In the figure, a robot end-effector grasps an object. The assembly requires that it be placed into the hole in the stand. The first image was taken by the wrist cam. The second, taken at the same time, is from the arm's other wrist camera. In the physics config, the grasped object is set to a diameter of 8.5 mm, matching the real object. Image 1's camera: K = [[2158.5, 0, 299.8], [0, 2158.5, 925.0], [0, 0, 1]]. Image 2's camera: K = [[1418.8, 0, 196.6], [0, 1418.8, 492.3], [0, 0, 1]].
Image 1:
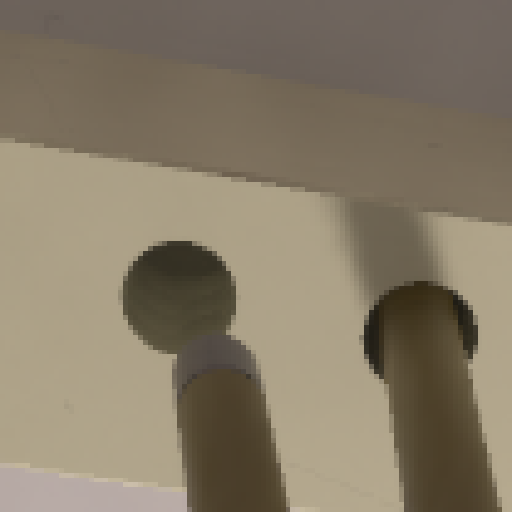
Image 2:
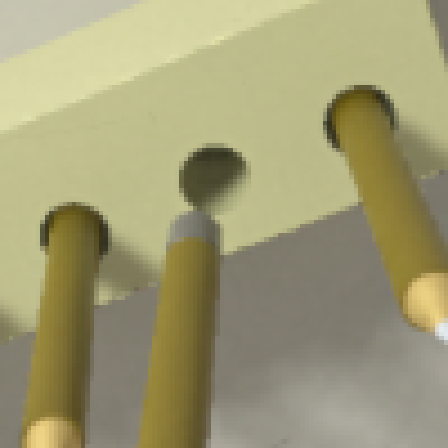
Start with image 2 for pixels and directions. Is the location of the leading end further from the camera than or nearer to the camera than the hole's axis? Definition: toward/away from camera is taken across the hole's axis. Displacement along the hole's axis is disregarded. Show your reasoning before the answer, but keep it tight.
Image 2: leading end at [195, 234], hole at [214, 180]
Image 1: leading end at [215, 372], hole at [179, 298]
Let g be the gap along the axis, d the offset away from image 2's camera, and s the offset to the right in image 2
s ≈ -4.0 mm
In image 2 it looks 7.8 mm out along the axis: 0.34 g + 0.94 d + 0.02 s = 7.8
In image 1 it looks 6.4 mm out along the axis: 0.31 g - 0.9 d - 0.31 s = 6.4
Solving: g = 20.0 mm, d = 1.2 mm
Answer: Further
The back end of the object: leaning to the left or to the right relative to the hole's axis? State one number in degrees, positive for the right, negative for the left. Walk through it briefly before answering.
Leading end at [195, 234]
50 mm back along its center line: [178, 393]
If it were straight, that would be at [207, 384]
The difference has a component of 29.9 px to the left
At about 7.86 px/mm, that's 29.9 / 7.86 = 3.8 mm
Its back end leans asin(3.8 / 50) = 4° that way, so its leading end points to the right
Answer: -4
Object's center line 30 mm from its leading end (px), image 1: [236, 497]
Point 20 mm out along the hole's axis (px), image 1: [173, 364]
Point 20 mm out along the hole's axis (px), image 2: [220, 224]
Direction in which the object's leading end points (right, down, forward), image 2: [0.04, -0.56, 0.83]
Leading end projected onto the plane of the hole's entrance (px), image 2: [191, 188]
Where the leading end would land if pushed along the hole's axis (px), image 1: [218, 306]
